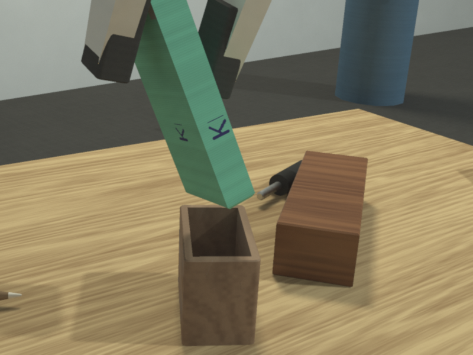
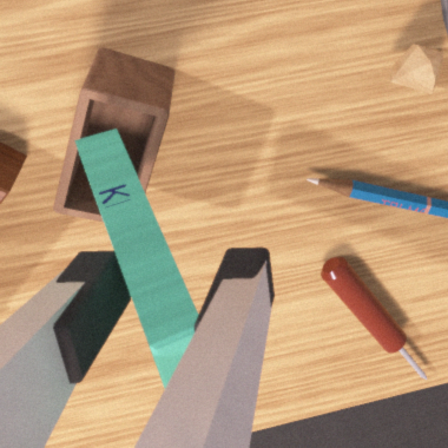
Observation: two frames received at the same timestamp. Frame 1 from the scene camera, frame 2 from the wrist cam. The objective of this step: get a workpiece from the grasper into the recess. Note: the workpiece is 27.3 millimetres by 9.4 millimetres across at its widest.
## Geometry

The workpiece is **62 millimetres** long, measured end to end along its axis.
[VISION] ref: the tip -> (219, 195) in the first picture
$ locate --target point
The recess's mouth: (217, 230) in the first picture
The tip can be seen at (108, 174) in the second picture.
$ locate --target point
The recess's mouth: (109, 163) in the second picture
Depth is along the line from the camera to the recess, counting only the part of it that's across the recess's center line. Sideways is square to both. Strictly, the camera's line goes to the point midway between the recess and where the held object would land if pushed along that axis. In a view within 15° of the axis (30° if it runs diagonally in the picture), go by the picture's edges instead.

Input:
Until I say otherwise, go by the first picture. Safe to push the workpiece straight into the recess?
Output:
No. Tilt the workpiece's tail end 22° right, pivoting on its tip. Twist it 25° clockwise, as seen from its tail end. Shift the workpiece 6 mm away from the camera. Then guide it straight in.
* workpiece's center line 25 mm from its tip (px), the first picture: (190, 118)
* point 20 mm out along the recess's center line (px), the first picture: (220, 170)
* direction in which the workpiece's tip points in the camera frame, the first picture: [0.32, 0.89, 0.33]
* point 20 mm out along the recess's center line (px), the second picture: (98, 205)
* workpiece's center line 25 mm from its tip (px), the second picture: (135, 242)
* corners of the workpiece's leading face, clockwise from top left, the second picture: (78, 139), (112, 130), (134, 204), (104, 213)
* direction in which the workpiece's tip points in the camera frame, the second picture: [-0.51, -0.61, 0.61]
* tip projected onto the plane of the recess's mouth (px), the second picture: (115, 145)
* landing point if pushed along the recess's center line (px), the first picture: (217, 238)
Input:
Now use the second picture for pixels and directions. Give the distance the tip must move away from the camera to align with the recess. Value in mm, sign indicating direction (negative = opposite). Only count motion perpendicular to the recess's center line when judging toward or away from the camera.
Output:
+6
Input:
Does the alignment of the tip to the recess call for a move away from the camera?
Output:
yes
